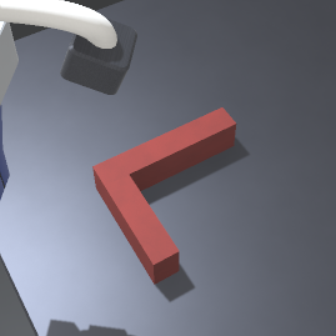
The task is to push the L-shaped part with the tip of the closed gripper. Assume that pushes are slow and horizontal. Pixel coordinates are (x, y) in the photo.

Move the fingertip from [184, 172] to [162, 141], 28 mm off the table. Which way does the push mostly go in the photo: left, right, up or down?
up

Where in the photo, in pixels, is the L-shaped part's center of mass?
[157, 182]

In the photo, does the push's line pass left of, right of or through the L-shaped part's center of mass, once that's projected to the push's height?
Right of it

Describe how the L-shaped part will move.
It slides, and turns counterclockwise by about 20° (seen from above).
